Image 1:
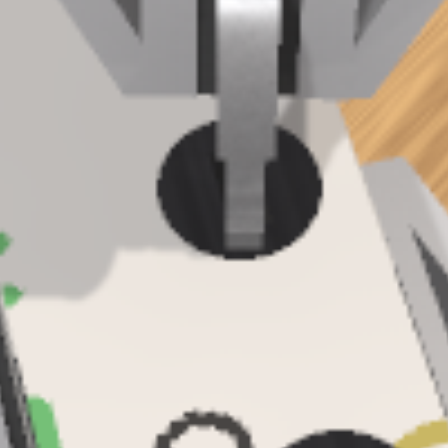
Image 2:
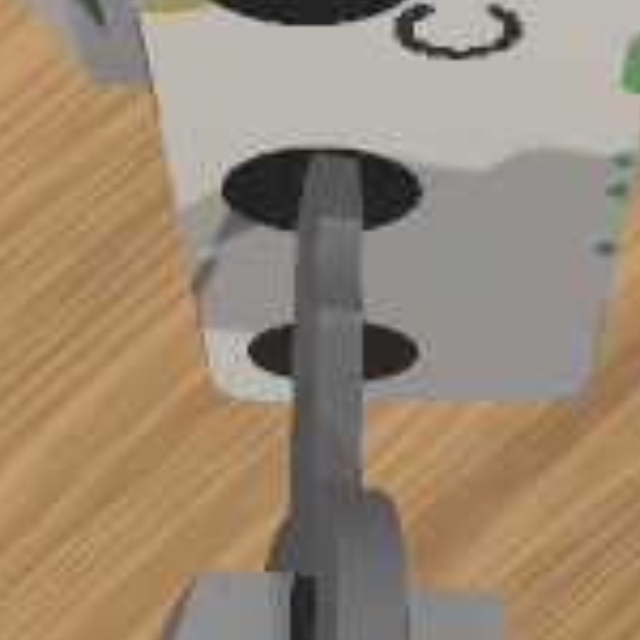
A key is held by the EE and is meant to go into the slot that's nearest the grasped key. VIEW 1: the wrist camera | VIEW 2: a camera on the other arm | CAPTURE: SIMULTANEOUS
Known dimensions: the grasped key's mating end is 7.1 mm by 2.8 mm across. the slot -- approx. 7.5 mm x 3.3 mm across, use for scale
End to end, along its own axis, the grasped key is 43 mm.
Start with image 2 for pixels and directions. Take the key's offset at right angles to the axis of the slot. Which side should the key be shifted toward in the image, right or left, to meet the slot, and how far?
Left, 1 mm
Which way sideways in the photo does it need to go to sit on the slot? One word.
left
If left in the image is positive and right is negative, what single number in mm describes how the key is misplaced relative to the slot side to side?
-1 mm
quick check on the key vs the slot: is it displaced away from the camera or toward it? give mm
toward the camera, 4 mm
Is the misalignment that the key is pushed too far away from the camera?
No
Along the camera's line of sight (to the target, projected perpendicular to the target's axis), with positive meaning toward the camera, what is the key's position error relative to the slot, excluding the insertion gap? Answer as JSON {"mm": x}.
{"mm": 4}
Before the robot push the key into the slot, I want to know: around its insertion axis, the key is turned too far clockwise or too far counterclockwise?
Too far clockwise
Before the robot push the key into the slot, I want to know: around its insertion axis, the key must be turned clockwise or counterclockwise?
Counterclockwise
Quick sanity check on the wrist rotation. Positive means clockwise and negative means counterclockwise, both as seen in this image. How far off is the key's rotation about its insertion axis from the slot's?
16°
